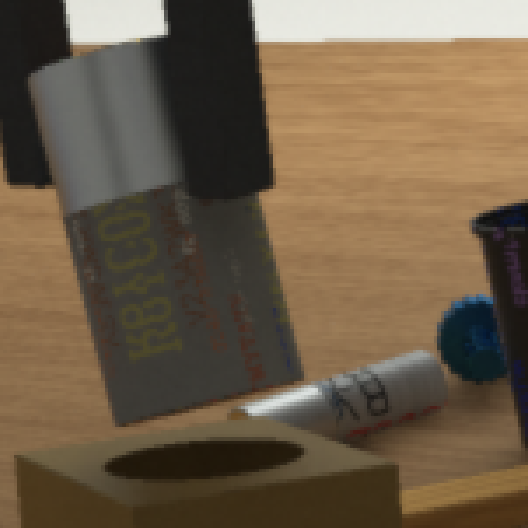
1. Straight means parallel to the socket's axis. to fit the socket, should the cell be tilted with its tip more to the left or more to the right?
left
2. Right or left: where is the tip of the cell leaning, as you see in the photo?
right
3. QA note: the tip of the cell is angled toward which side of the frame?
Right
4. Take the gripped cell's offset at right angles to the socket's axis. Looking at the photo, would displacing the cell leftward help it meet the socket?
Yes
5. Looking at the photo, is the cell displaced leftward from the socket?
No
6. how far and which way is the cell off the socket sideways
2 mm right
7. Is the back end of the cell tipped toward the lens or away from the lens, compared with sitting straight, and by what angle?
Away from the lens, 11°
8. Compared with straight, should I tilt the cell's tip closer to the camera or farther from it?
Farther from the camera.
